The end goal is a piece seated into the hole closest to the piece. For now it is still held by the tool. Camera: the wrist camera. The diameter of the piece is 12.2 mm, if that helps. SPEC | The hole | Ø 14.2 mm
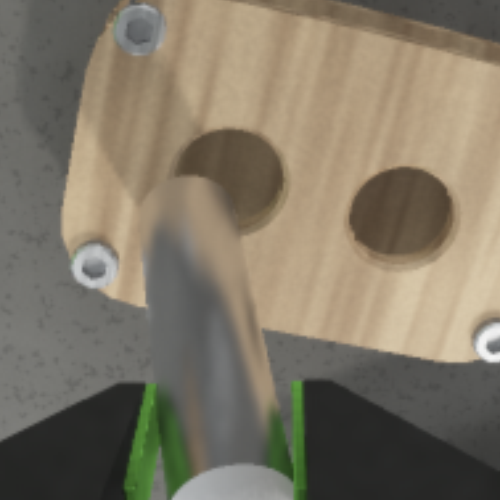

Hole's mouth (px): (229, 182)
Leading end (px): (186, 217)
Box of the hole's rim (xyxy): [174, 130, 283, 232]
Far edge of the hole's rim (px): (228, 232)
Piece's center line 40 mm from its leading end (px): (224, 449)
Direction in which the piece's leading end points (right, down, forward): [-0.17, -0.71, 0.69]
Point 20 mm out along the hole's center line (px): (231, 246)
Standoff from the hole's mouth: 4.6 mm
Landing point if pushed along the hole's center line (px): (187, 203)
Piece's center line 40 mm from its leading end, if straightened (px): (178, 386)
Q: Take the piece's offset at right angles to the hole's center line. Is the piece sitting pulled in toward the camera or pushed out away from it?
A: Pushed out away from the camera, 2.9 mm.
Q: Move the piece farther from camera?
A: No
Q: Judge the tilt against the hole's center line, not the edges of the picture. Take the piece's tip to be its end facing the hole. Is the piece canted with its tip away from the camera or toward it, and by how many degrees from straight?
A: Tip toward the camera, 11°
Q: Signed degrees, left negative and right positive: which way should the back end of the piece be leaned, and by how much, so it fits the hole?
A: -6°
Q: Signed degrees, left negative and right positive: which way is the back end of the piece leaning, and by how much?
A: +6°
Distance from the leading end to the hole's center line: 6.1 mm
